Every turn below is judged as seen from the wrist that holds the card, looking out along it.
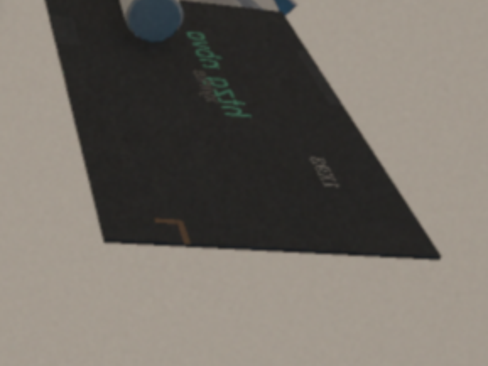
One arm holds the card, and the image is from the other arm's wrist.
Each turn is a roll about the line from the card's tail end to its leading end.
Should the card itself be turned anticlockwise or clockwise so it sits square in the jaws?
anticlockwise
